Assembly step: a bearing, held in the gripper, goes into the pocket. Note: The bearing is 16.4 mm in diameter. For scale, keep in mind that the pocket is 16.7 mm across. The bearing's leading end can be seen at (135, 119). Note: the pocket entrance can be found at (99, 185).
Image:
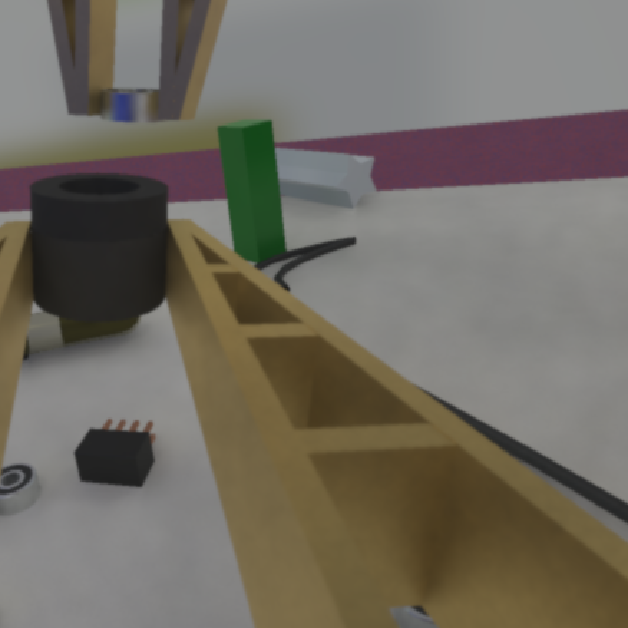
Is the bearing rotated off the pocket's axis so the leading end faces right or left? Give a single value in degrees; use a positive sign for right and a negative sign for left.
0.0
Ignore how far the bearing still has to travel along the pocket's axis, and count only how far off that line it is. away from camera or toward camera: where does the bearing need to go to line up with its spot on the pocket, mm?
toward camera, 25.3 mm
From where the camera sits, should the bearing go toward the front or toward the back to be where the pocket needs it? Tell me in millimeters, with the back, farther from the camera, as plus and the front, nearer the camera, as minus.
-25.3 mm
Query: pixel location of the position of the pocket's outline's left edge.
(58, 185)
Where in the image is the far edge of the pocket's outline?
(100, 178)
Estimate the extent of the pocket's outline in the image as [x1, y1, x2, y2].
[58, 178, 140, 194]
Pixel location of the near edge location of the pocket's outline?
(98, 194)
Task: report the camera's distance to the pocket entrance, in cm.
12.6 cm
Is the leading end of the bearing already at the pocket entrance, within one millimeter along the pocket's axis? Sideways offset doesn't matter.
no
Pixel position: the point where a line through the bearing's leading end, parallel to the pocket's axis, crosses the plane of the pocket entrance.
(134, 165)
